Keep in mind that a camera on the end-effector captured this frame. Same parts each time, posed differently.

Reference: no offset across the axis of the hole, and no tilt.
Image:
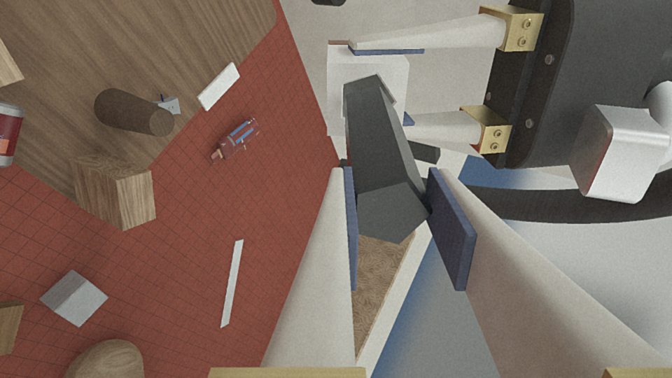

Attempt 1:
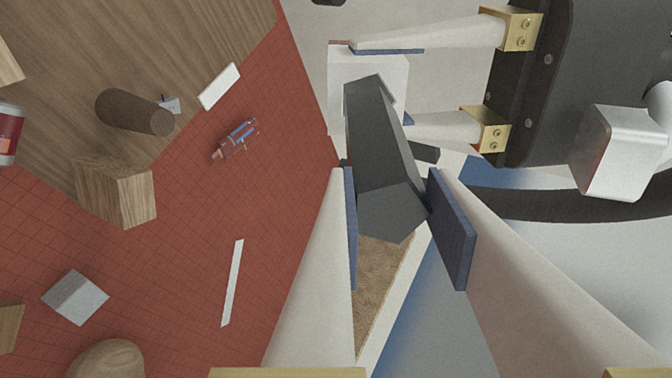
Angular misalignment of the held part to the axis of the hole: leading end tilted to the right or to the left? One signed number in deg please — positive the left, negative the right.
0
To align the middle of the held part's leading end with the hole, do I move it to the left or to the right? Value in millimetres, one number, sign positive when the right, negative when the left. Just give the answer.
0.1
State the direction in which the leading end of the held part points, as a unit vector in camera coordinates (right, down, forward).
[0.00, -0.54, 0.84]
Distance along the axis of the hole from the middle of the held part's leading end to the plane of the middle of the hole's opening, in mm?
11.9 mm

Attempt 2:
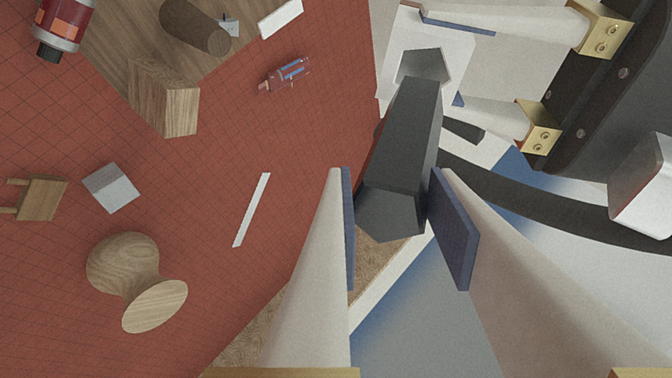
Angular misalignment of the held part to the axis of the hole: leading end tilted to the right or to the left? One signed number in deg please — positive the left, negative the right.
-5
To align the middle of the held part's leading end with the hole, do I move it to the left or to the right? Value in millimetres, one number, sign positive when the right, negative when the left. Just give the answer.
0.7
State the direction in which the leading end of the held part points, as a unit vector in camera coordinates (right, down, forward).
[0.29, -0.59, 0.75]
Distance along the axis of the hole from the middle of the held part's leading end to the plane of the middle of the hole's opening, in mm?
20.9 mm

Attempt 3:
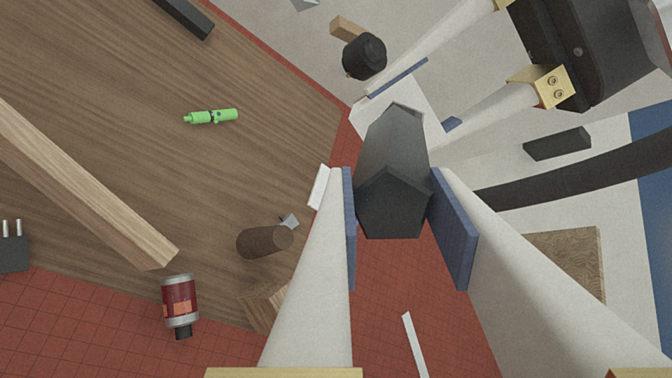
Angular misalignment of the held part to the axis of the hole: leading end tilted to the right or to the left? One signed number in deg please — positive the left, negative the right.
-3
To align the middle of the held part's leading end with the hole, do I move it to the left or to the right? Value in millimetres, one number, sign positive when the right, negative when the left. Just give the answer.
2.2
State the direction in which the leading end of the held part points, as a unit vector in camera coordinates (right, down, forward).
[0.16, -0.41, 0.90]
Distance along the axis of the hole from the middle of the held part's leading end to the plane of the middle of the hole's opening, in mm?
Can't tell exactly when looking along the axis: roughly 2 to 23 mm. A look from the side would help.

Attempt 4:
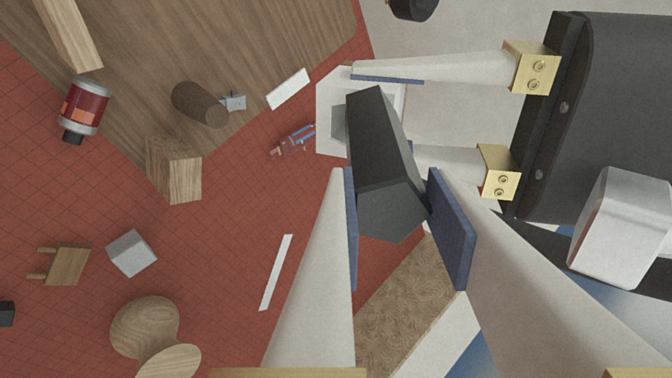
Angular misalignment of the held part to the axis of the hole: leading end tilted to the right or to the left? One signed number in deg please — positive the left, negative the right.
18
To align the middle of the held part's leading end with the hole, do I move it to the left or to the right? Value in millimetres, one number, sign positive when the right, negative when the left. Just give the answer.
-8.1
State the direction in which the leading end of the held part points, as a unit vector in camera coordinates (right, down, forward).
[0.00, -0.55, 0.84]
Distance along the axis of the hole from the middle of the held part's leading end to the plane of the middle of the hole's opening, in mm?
3.6 mm

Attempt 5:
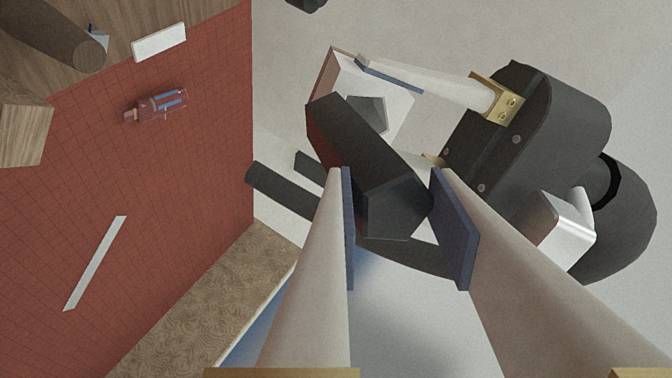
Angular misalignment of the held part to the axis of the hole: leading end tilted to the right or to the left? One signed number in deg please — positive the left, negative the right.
10
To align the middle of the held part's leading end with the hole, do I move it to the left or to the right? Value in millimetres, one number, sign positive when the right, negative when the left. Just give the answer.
14.7
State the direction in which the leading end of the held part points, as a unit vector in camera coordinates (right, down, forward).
[-0.27, -0.49, 0.83]
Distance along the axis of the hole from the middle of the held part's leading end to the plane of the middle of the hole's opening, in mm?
2.1 mm

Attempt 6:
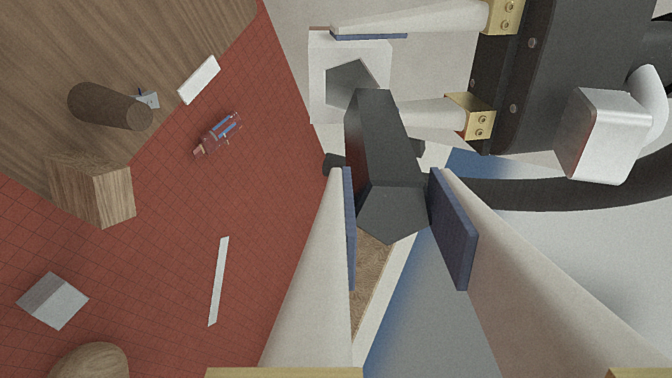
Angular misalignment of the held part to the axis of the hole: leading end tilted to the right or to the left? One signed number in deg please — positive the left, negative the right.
-2
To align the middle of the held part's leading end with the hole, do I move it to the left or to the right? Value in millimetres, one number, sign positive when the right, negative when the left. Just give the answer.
-6.5
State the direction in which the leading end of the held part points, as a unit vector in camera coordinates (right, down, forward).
[0.00, -0.55, 0.84]
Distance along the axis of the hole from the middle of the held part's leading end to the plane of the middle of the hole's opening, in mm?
10.7 mm

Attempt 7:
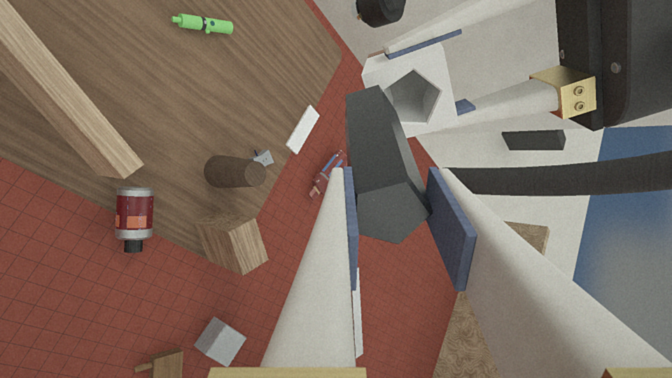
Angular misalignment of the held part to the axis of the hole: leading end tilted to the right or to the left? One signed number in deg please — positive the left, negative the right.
8
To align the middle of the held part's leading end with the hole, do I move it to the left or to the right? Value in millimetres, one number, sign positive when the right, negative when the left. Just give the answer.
19.6
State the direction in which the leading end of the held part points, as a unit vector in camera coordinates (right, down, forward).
[0.00, -0.55, 0.84]
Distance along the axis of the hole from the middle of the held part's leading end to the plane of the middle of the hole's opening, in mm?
10.1 mm
